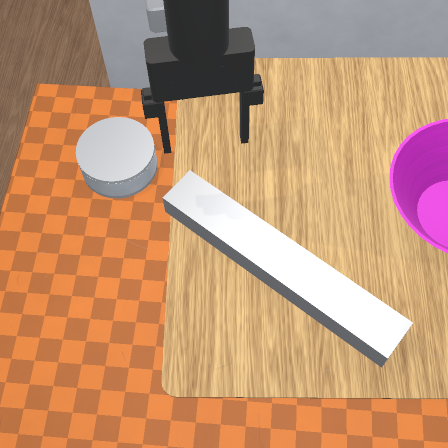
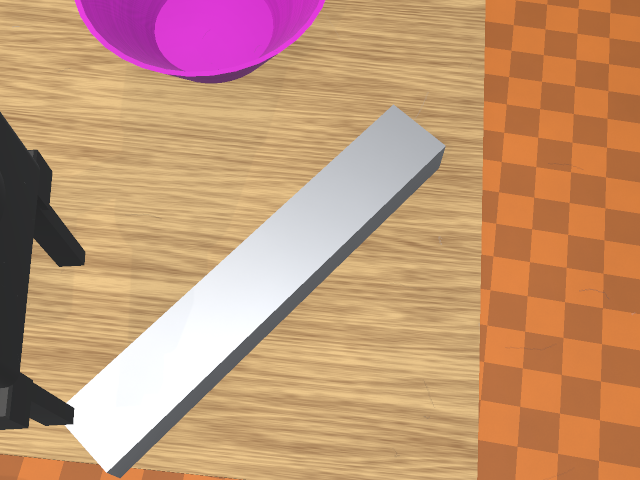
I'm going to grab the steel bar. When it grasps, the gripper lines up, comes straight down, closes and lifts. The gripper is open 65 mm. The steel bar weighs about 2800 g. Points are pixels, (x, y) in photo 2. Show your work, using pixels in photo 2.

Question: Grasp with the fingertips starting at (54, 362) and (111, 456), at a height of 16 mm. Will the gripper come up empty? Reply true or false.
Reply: Way in: a finger hits the steel bar at (102, 466).
Answer: true
